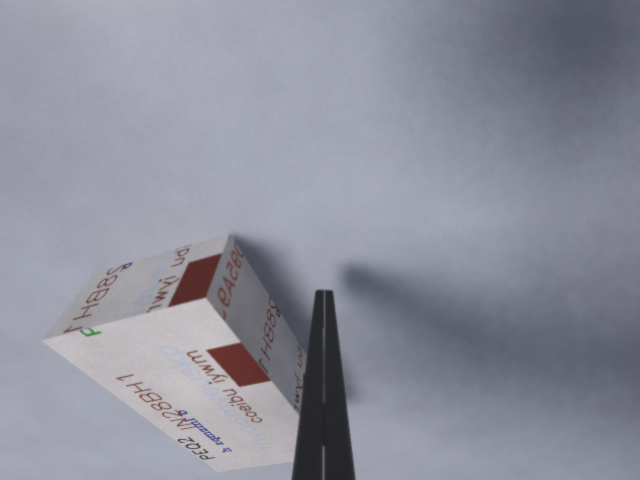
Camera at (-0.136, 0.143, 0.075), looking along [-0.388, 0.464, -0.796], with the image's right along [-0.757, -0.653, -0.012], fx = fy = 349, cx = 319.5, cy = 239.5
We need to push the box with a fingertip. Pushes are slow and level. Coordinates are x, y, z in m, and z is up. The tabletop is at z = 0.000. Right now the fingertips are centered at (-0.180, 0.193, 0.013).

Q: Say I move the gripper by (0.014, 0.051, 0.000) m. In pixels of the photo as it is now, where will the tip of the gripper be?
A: (182, 365)

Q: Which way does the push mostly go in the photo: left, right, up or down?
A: left

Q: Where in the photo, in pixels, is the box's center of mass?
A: (222, 373)

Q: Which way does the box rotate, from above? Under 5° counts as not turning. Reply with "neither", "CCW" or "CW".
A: CCW
